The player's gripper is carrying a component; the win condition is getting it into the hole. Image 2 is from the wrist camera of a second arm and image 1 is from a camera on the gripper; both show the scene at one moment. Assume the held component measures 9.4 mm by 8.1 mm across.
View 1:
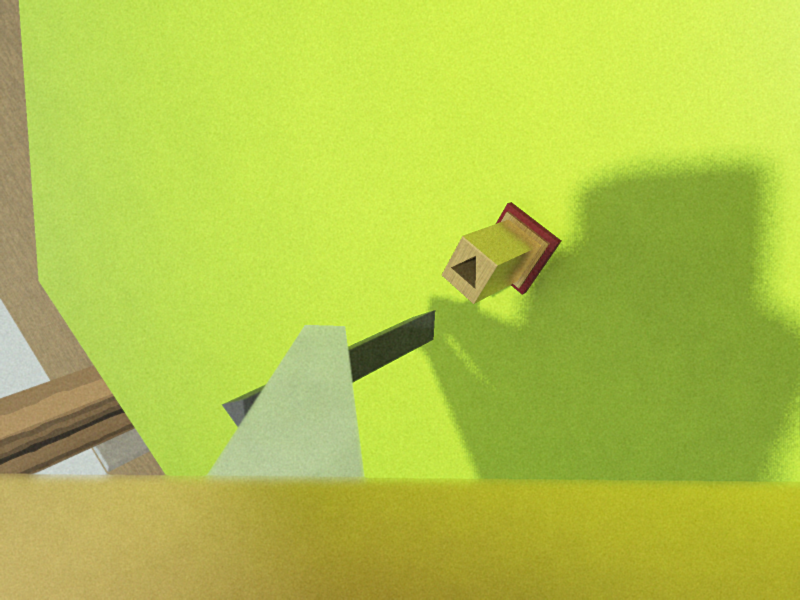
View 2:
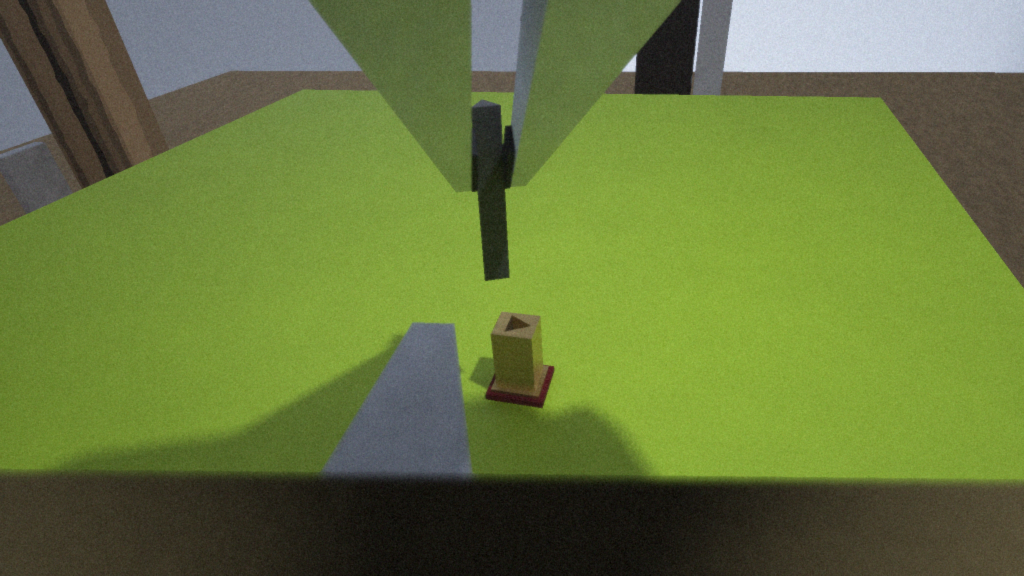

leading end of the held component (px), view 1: (426, 322)
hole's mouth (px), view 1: (467, 270)
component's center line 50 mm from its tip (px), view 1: (290, 388)
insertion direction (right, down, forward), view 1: [0.65, -0.29, 0.70]
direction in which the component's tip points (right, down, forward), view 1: [0.64, -0.26, 0.72]
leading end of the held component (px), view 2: (496, 275)
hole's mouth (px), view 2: (515, 324)
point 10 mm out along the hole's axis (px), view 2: (514, 304)
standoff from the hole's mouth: 29 mm
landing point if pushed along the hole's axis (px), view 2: (502, 335)
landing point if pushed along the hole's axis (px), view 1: (481, 294)

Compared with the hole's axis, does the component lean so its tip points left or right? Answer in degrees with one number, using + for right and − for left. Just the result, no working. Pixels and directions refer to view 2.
-2

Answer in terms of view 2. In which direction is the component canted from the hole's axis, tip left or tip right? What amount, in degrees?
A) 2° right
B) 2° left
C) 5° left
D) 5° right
B

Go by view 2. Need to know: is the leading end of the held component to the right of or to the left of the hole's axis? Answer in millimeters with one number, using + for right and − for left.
-6

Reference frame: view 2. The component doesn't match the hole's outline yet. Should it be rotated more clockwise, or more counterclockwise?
It should be rotated more counterclockwise.

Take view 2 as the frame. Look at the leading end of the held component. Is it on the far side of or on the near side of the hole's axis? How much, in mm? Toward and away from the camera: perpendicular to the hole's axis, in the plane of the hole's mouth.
near side, 7 mm

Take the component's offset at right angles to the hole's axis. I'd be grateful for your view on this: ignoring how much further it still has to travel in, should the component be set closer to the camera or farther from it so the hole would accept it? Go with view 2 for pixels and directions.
farther

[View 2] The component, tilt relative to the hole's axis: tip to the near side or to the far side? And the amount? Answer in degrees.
far side, 1°

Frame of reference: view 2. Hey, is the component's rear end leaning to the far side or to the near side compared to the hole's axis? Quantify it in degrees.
near side, 1°

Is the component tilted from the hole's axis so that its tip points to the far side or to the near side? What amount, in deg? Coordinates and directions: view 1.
far side, 1°
